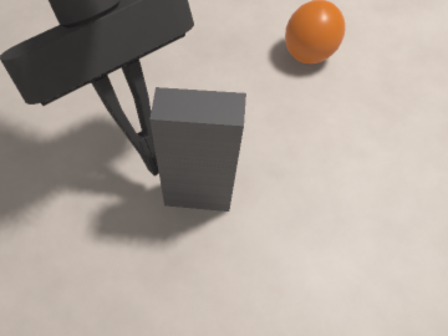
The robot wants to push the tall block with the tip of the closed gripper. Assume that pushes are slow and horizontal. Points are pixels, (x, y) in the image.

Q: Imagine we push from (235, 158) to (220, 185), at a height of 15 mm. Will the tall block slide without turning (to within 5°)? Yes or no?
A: No
